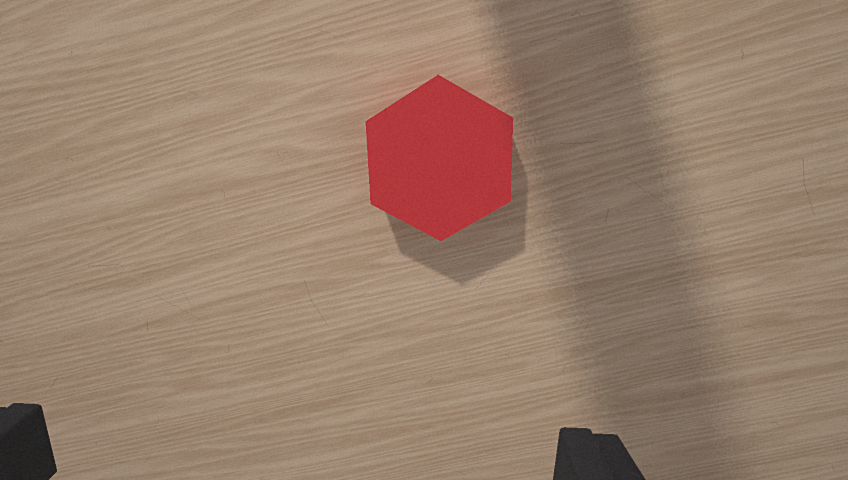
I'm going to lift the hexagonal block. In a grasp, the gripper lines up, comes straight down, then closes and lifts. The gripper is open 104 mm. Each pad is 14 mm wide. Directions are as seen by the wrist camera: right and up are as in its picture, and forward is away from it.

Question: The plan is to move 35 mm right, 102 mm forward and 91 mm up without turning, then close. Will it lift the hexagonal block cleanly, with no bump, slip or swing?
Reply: Yes

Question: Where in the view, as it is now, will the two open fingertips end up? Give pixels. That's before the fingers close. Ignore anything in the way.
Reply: (321, 120) and (571, 128)

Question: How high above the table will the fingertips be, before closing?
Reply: 11 mm
